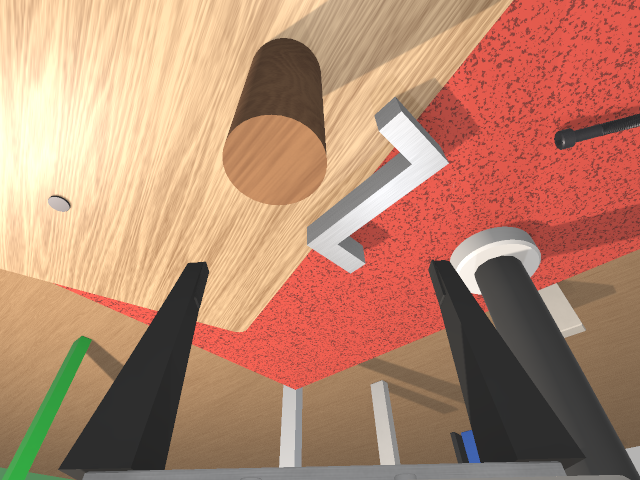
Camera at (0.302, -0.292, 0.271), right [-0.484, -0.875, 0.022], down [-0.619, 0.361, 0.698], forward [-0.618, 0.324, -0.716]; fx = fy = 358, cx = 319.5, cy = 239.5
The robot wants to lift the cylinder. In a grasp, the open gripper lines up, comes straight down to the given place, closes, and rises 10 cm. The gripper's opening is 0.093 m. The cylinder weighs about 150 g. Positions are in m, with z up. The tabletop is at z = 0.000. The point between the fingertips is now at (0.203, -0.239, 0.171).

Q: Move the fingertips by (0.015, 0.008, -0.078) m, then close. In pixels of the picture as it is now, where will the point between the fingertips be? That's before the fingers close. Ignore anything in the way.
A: (290, 149)

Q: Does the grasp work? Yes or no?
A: Yes

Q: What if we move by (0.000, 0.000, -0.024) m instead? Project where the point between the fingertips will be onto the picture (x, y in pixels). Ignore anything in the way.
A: (318, 227)

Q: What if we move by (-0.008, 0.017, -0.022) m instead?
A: (297, 252)

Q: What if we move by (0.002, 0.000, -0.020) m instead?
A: (316, 230)

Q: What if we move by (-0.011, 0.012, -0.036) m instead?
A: (309, 233)
